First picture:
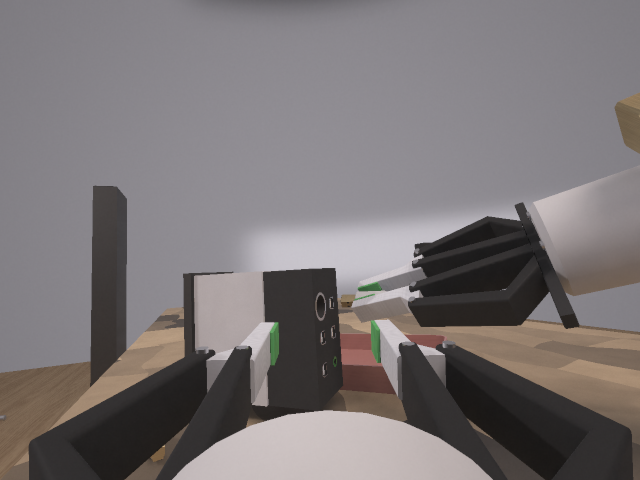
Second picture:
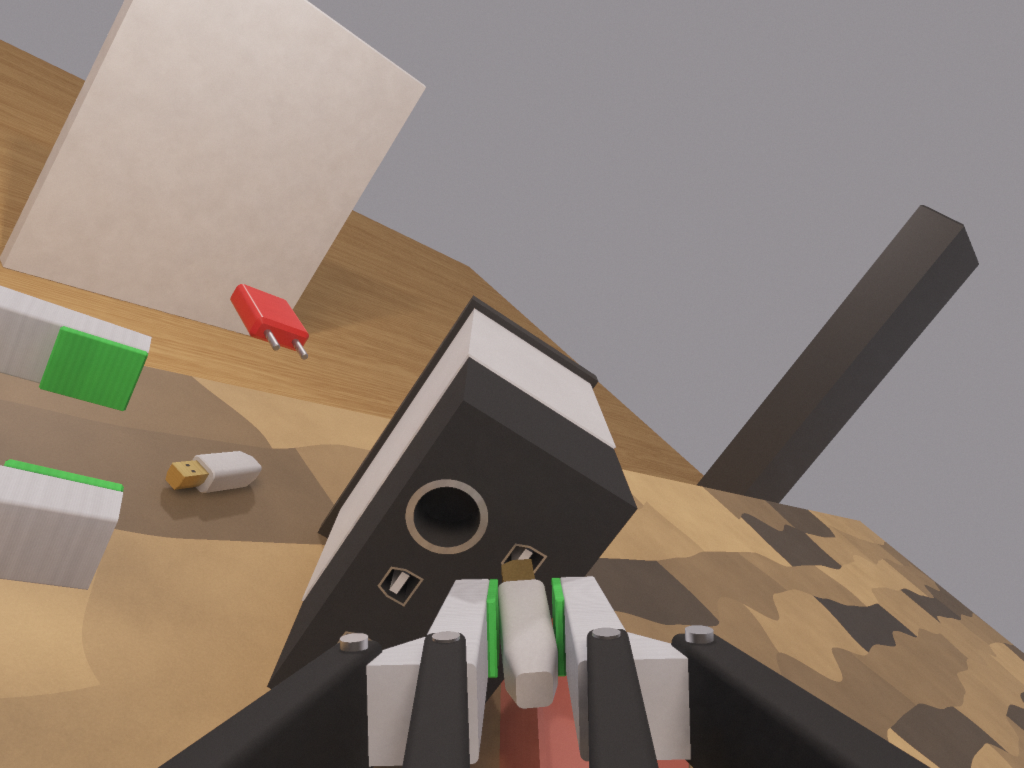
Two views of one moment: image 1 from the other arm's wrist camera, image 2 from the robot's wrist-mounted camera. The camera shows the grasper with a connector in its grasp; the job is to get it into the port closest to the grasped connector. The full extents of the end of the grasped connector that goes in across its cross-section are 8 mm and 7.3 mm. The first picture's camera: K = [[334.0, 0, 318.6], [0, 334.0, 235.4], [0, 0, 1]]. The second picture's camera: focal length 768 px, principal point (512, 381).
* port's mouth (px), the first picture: (331, 303)
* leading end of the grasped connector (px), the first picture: (341, 301)
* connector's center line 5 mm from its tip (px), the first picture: (348, 301)
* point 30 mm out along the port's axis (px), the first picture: (367, 302)
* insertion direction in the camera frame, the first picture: [-0.92, 0.10, 0.37]
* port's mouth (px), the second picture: (522, 561)
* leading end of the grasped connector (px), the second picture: (516, 573)
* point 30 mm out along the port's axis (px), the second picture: (527, 631)
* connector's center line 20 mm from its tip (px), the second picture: (524, 624)
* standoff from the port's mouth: 10.2 mm
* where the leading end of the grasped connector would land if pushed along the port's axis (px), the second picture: (515, 552)
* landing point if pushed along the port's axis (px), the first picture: (329, 301)
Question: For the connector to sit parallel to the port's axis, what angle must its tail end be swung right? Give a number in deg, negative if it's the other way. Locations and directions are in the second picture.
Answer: -3
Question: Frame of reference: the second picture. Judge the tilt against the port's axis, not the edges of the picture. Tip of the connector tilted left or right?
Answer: Left
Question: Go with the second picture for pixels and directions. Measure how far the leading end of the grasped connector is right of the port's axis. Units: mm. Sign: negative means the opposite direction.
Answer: -1.7
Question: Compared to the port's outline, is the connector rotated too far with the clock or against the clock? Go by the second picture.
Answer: against
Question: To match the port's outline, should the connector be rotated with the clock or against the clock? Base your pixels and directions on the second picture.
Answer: with
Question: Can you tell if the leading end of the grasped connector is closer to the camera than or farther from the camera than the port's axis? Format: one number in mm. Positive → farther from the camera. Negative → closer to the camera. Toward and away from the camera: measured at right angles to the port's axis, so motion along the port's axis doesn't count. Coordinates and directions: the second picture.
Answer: -2.8
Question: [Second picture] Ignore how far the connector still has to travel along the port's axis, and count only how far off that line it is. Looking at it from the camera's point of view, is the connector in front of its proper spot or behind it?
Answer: front
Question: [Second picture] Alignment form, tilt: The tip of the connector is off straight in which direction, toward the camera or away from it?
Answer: The tip is off straight by 3° toward the camera.
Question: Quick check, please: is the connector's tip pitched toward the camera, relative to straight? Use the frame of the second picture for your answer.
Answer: Yes
